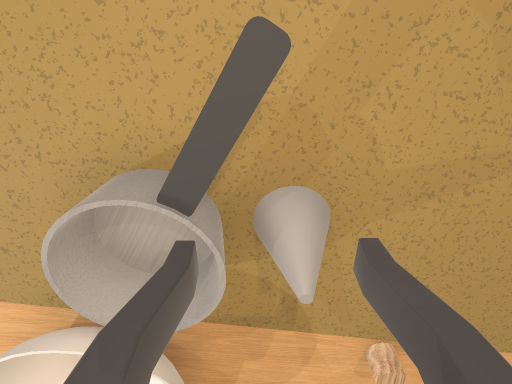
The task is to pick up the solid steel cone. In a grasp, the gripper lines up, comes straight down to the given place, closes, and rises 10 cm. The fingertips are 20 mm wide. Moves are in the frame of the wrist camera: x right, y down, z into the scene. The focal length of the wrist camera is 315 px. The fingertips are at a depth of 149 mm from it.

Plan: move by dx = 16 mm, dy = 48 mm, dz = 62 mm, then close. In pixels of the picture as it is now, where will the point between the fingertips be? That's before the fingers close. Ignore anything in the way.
(294, 309)

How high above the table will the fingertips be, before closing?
57 mm

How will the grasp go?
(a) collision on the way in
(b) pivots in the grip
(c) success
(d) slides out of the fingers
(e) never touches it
e
